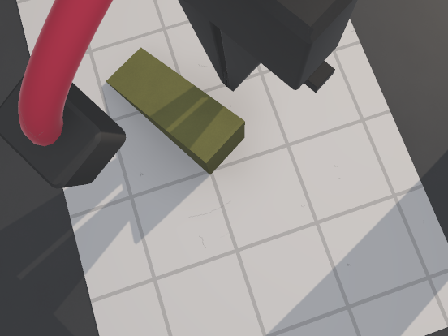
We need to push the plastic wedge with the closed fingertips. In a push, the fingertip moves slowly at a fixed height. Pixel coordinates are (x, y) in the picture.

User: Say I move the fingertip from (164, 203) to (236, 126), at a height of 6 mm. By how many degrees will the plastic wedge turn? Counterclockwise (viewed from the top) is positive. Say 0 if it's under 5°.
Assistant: 42
